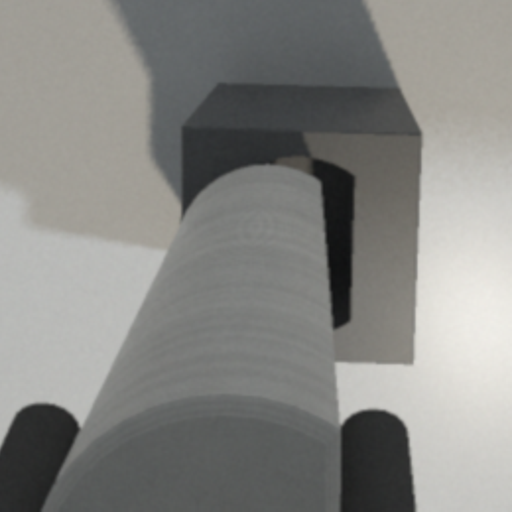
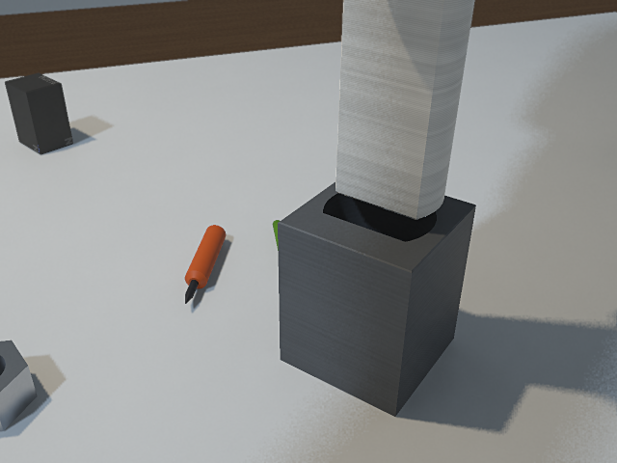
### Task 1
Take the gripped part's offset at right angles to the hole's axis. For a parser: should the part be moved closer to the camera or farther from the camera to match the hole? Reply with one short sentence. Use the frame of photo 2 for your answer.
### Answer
It should be moved closer to the camera.
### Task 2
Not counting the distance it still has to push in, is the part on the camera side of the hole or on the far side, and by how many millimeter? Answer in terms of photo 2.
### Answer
On the far side, 5 mm.
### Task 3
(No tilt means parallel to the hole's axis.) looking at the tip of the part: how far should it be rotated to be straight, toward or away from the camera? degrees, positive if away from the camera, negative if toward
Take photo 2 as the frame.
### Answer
-2°
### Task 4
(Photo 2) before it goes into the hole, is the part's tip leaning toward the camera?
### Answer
no
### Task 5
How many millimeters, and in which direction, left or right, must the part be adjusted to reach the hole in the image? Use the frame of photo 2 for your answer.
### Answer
2 mm, left
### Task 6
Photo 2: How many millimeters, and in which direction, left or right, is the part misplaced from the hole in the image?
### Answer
2 mm, right
